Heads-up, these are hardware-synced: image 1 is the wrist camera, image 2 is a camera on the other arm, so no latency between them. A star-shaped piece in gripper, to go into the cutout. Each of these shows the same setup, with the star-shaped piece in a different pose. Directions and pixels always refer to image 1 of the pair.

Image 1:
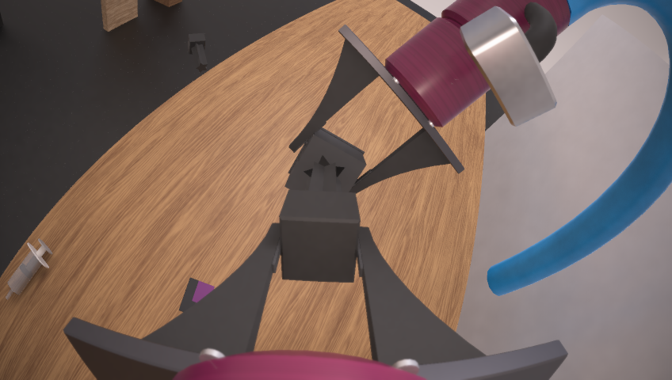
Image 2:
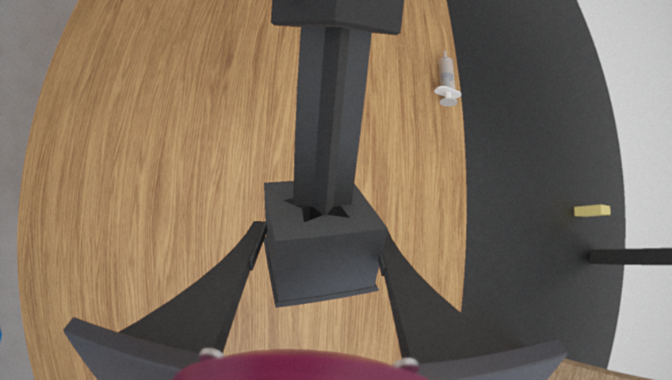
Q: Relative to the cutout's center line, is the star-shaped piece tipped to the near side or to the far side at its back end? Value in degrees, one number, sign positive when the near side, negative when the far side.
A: 0
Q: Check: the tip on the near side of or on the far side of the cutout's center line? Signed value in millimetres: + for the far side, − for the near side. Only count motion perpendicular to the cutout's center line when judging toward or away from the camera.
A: -0.7
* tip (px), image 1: (324, 175)
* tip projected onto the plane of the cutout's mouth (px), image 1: (324, 174)
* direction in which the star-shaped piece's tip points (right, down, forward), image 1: [-0.01, -0.37, 0.93]

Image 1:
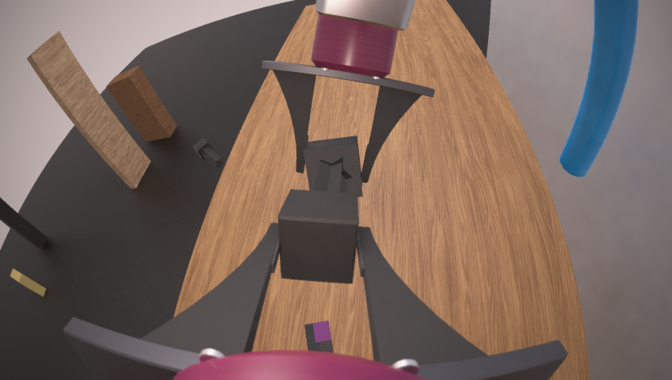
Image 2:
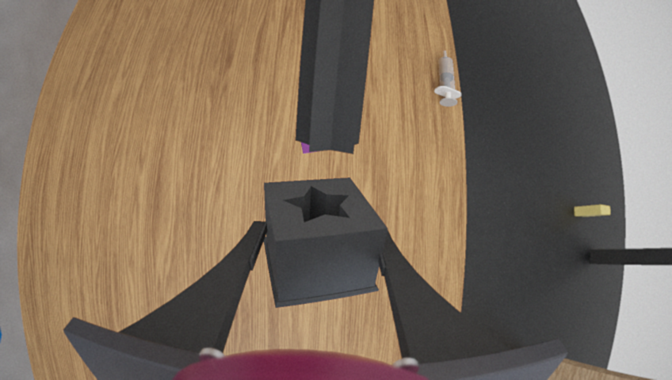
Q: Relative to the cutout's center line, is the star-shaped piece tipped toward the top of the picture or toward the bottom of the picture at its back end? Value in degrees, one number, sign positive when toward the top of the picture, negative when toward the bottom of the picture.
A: -4
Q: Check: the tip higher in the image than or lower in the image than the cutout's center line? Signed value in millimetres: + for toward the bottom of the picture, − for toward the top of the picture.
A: -5.6
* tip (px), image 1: (331, 175)
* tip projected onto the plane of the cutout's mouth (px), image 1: (332, 166)
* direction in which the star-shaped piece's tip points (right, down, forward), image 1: [0.04, -0.38, 0.93]

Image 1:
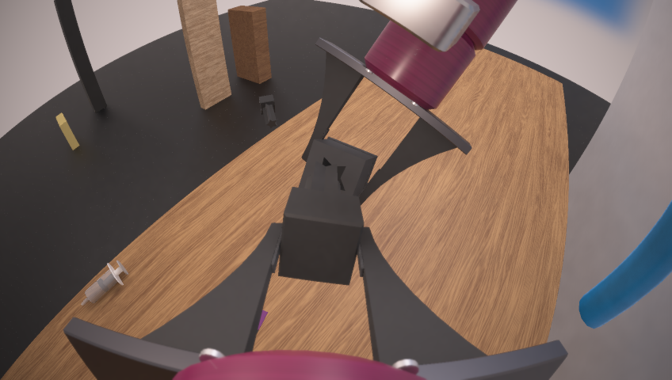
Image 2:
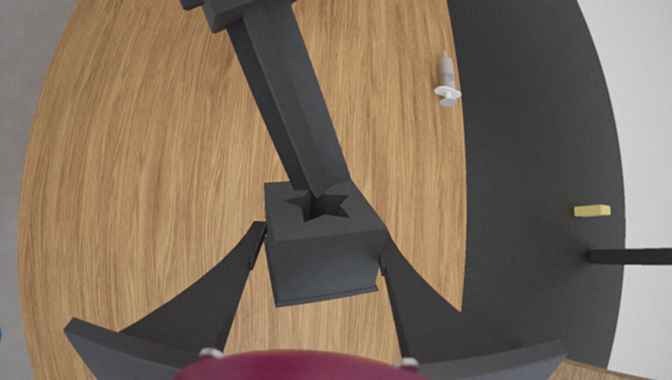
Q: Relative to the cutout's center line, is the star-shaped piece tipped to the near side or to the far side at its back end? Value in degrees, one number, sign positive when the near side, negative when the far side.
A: 14
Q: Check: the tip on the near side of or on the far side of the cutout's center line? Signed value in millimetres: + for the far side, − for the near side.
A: -1.4
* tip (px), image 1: (324, 175)
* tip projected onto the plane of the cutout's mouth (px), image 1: (330, 173)
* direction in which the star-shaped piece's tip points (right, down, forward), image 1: [-0.01, -0.37, 0.93]

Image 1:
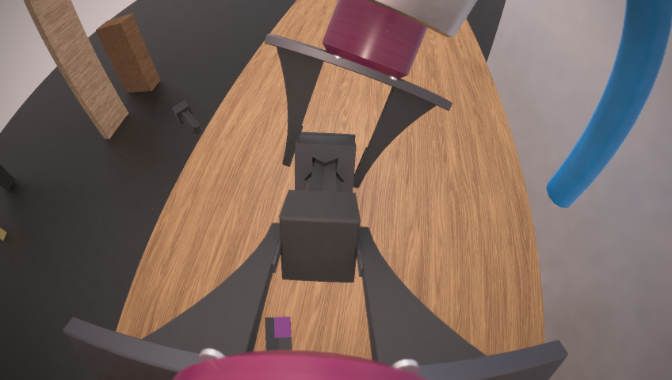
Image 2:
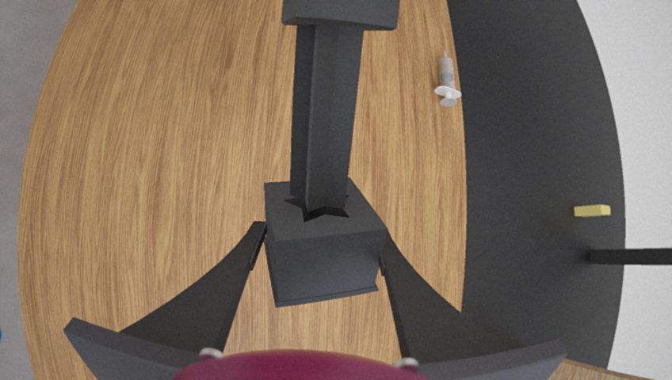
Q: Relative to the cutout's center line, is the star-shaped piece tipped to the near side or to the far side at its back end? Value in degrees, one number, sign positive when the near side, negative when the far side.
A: 0
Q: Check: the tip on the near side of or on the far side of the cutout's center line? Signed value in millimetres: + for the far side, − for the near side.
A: 0.0
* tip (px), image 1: (324, 175)
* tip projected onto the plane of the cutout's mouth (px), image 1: (324, 174)
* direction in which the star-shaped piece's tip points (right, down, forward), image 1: [-0.01, -0.37, 0.93]

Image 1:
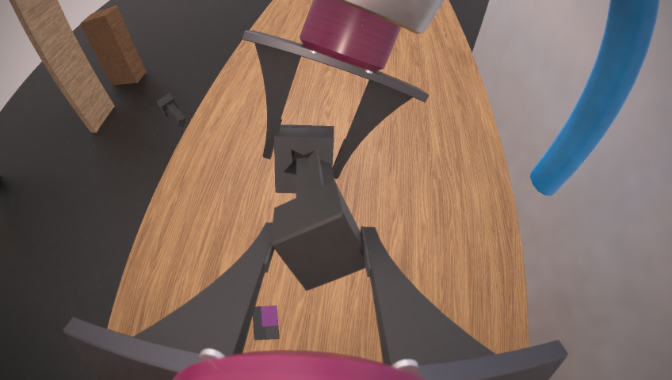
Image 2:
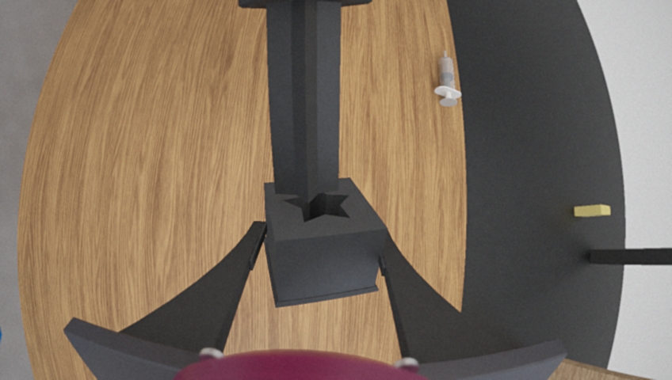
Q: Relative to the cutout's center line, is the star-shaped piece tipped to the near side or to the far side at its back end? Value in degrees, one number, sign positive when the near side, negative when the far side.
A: -3
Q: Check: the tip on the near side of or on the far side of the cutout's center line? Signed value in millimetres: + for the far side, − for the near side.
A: -4.2
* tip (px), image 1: (312, 166)
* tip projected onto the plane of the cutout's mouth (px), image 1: (312, 161)
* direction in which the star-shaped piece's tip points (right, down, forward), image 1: [-0.11, -0.46, 0.88]
